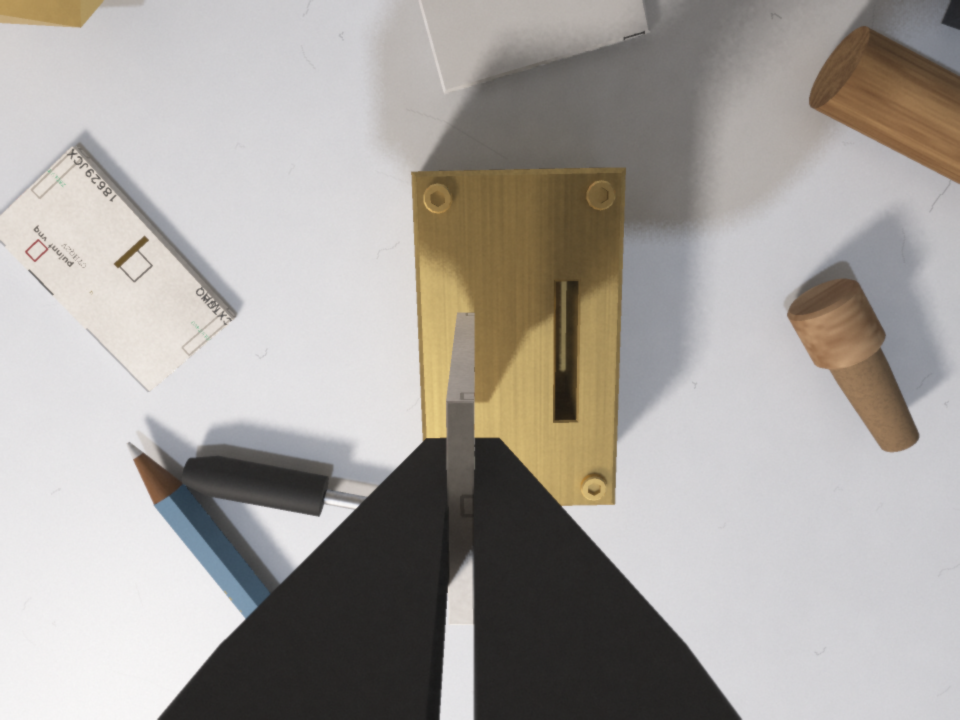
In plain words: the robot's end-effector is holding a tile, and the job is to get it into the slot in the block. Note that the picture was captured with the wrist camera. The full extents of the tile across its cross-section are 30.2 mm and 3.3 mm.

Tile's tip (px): [466, 388]
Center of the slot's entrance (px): [566, 353]
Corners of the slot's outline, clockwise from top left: [556, 281], [578, 281], [576, 420], [555, 421]
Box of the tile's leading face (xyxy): [457, 312, 474, 460]
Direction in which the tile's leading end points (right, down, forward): [-0.01, -0.26, 0.97]
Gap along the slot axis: 19.8 mm
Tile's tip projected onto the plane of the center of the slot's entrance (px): [467, 362]
